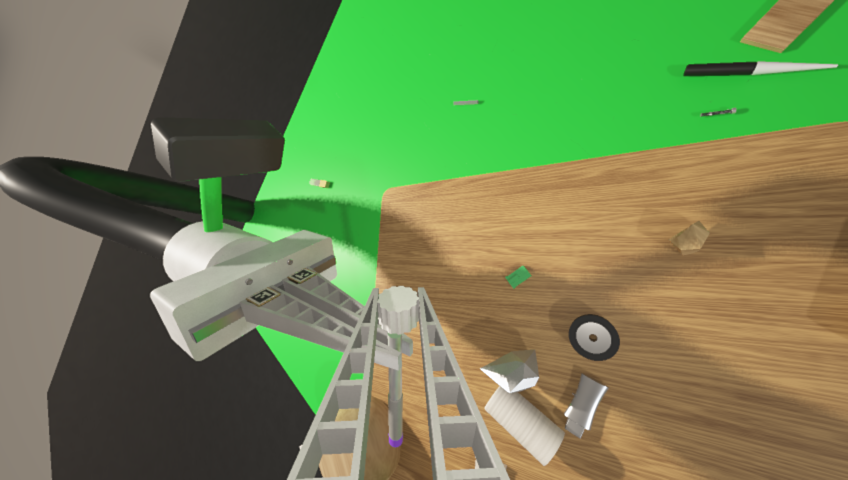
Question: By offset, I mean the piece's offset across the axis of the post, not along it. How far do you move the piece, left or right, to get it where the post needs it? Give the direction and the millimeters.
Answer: 2.4 mm left
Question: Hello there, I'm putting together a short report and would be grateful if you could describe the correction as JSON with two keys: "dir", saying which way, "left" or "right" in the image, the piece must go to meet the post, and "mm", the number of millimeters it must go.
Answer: {"dir": "left", "mm": 2.4}
